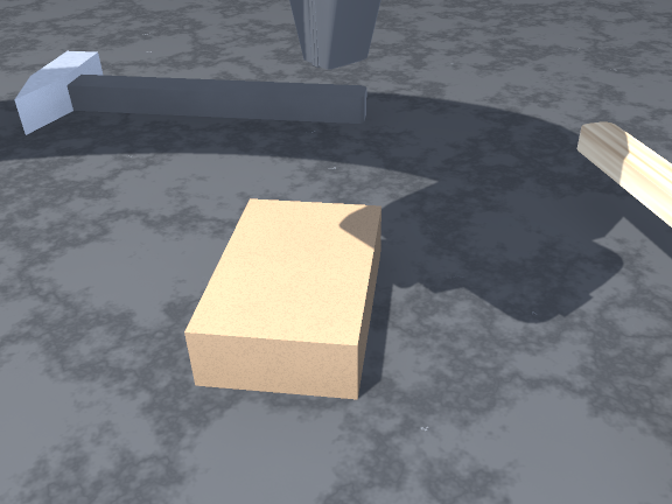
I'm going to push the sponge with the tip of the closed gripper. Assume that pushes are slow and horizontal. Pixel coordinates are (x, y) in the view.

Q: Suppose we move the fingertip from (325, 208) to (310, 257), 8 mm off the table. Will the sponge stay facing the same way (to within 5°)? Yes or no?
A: Yes
